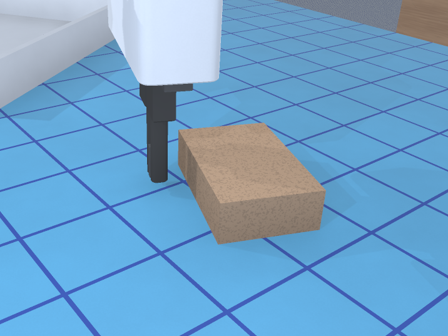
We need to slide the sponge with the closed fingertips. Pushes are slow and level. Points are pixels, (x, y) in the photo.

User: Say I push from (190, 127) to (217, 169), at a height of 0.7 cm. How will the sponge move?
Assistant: It slides, and turns counterclockwise by about 10° (seen from above).

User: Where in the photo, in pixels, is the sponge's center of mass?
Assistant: (243, 176)
